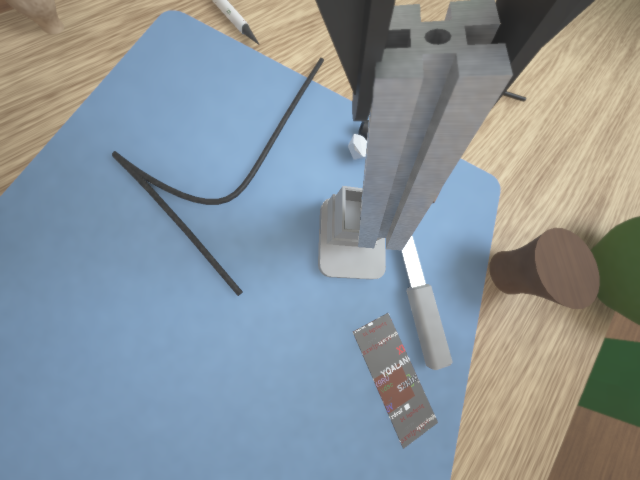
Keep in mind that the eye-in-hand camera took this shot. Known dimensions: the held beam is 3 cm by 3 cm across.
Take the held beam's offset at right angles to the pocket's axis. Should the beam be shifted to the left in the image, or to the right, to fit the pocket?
It should be shifted to the left.
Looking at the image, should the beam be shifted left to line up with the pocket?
Yes
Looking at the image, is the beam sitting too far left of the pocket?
No
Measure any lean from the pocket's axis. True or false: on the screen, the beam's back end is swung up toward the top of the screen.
True
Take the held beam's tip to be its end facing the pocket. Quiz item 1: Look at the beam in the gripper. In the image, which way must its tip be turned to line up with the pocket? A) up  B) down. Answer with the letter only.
A
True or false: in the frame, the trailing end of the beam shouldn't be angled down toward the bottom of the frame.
False
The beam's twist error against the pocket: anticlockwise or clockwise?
The twist error is clockwise.
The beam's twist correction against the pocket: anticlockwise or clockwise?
The twist correction is anticlockwise.
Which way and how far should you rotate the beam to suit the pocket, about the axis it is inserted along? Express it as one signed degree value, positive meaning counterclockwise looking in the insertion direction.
+6°
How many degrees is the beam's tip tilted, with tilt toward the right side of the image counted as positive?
19°
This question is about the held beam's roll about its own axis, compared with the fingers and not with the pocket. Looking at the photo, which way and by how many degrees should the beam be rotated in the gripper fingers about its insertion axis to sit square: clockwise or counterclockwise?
counterclockwise, 7°
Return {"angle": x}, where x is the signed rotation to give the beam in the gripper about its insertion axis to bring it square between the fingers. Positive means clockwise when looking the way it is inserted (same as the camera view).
{"angle": -7}
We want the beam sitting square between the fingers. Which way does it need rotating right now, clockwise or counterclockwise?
It needs rotating counterclockwise, by 7°.
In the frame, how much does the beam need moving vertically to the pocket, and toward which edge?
16.4 mm, toward the top edge
